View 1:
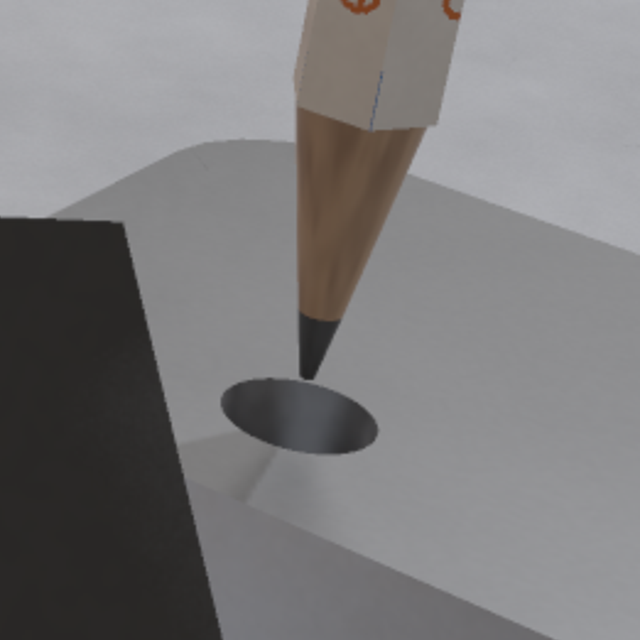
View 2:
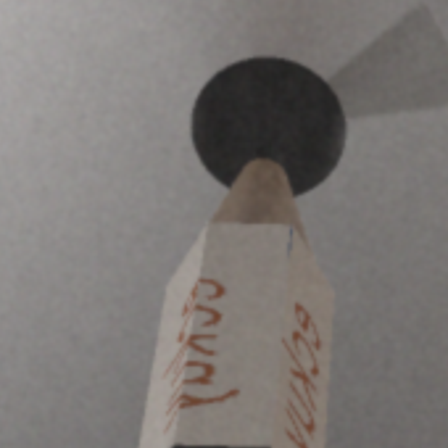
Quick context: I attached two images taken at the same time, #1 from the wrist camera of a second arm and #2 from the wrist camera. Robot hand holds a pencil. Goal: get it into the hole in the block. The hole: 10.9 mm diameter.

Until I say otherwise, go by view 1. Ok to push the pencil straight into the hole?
Yes. It's lined up and straight, so push it straight in.
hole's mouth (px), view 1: (299, 415)
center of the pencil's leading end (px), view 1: (306, 376)
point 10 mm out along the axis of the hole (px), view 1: (326, 287)
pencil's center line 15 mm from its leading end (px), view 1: (347, 179)
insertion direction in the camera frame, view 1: [-0.09, 0.91, 0.40]
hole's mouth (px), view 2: (268, 129)
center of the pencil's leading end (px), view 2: (267, 147)
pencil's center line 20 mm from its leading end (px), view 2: (251, 284)
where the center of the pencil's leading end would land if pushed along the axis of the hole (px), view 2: (269, 128)
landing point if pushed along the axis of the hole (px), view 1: (298, 416)
